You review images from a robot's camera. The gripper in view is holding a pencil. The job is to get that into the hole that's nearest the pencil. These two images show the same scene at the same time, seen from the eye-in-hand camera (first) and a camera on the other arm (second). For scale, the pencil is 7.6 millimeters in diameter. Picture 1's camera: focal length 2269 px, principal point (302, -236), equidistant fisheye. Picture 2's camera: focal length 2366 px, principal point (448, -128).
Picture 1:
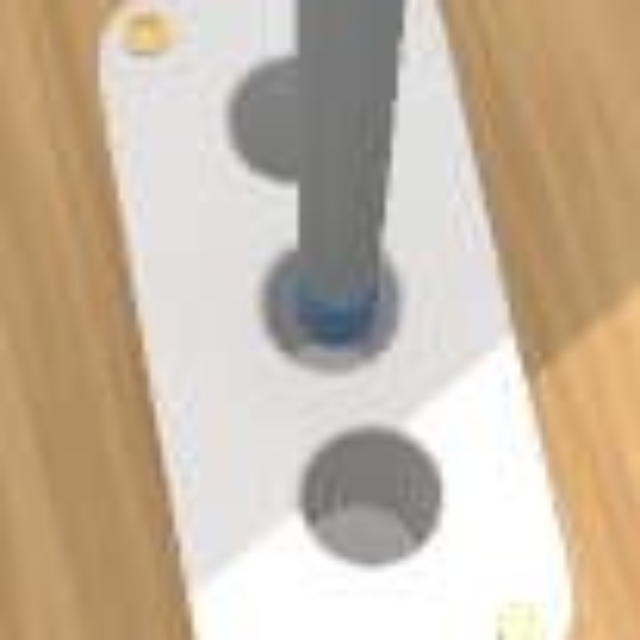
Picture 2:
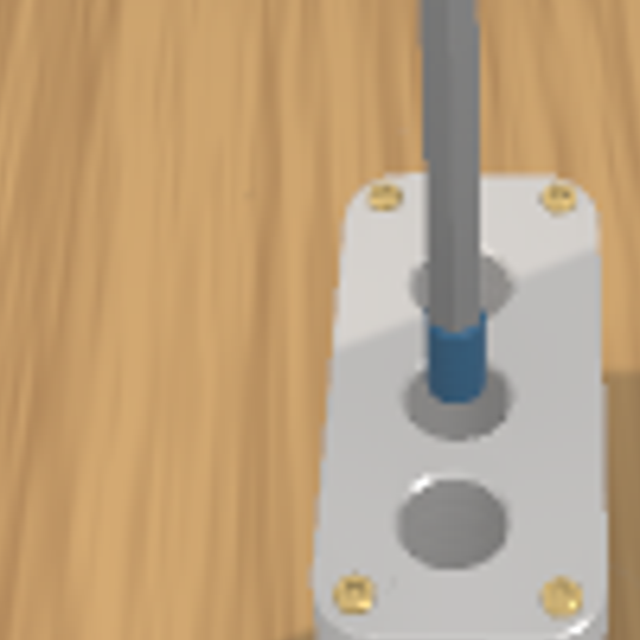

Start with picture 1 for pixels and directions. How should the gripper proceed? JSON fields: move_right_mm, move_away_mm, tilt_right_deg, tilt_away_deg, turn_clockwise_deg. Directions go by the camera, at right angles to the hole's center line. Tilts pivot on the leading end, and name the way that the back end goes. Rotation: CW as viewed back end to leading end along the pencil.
{"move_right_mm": -0.5, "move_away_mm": 1.2, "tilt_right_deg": 0, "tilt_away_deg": 0, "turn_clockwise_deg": 0}
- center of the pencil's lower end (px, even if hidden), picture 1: (337, 313)
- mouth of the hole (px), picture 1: (332, 301)
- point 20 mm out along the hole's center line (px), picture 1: (336, 240)
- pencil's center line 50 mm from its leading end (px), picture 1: (344, 137)
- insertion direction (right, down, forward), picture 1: [0.00, 0.49, 0.87]
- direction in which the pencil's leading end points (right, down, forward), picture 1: [0.00, 0.49, 0.87]
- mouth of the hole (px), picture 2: (457, 395)
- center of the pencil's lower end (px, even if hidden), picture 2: (456, 386)
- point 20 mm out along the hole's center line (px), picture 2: (454, 289)
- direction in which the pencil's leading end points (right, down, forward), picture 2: [0.01, 0.79, 0.61]
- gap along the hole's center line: 0.2 mm
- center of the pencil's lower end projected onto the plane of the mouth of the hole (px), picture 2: (456, 387)
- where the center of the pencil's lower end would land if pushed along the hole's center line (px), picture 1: (337, 314)
